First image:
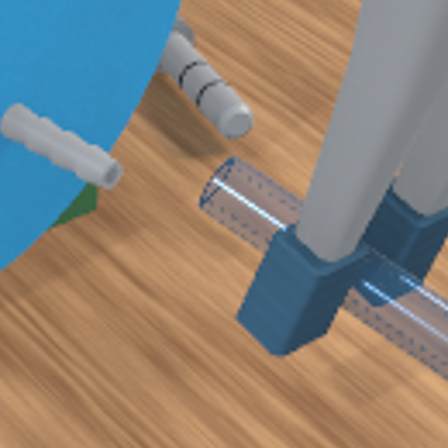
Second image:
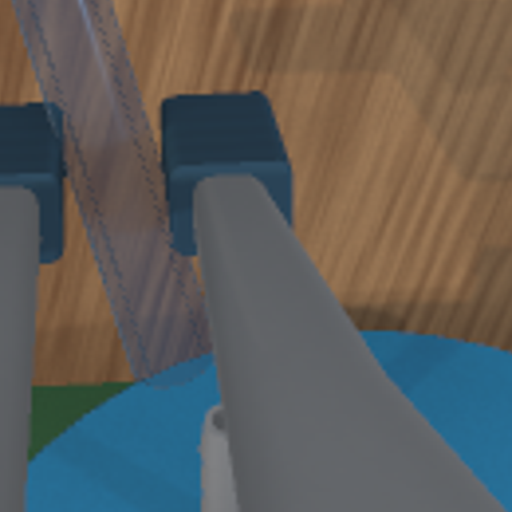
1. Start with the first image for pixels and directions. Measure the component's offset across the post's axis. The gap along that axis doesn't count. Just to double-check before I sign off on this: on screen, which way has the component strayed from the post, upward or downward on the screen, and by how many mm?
Upward, 5.8 mm

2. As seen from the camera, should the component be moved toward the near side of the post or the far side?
near

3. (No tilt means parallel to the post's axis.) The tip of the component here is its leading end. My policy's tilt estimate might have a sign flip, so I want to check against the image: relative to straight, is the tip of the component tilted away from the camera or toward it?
The tip is tilted toward the camera.

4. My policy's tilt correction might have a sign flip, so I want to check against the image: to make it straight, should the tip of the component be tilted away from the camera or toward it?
The tip should be tilted away from the camera.

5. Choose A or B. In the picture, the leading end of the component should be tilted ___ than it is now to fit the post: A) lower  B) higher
A

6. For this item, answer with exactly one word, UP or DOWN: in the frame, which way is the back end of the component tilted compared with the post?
DOWN

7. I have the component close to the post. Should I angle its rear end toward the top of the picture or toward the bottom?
Top
